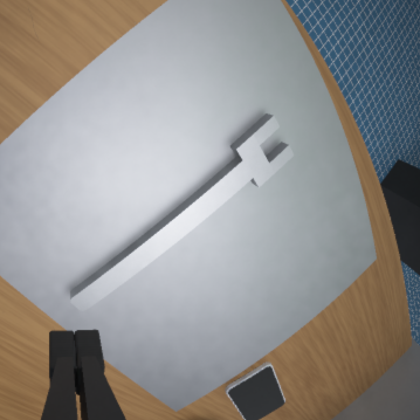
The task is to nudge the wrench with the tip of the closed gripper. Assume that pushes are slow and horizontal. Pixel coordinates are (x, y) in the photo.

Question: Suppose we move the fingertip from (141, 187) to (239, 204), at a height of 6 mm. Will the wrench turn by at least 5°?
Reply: Yes.
